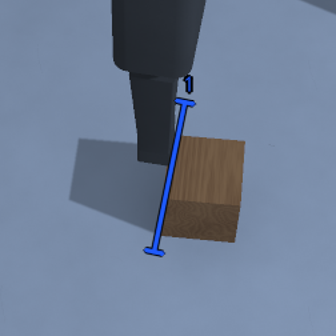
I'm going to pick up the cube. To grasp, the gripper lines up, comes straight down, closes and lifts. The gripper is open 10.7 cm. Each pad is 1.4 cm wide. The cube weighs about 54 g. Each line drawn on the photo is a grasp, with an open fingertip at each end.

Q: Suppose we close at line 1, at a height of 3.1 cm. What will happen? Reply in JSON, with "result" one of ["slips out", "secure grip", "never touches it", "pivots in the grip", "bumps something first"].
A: {"result": "secure grip"}
